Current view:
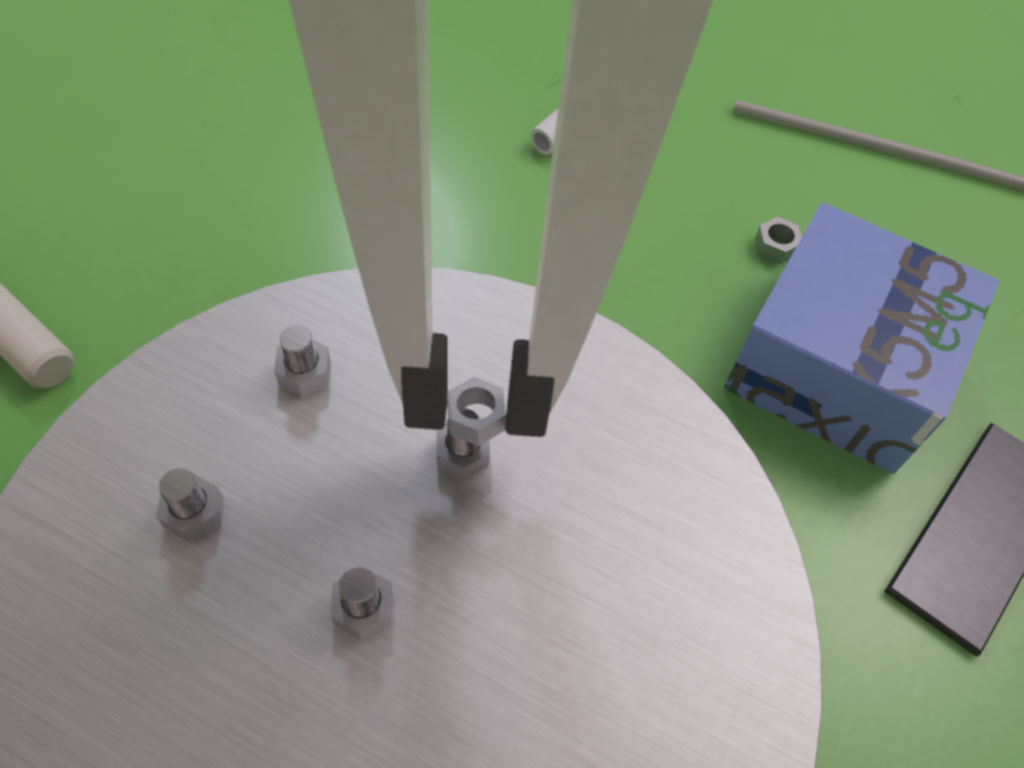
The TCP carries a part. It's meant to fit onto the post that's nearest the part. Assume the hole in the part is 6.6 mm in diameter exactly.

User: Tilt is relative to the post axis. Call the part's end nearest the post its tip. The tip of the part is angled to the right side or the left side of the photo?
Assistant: It is angled to the right side.
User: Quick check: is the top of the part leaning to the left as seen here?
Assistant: Yes.
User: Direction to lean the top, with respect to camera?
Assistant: Toward the camera.
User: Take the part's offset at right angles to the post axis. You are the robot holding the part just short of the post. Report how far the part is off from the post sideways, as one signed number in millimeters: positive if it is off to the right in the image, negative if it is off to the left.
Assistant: +2.3 mm
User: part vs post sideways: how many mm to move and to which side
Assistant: 2.3 mm, left
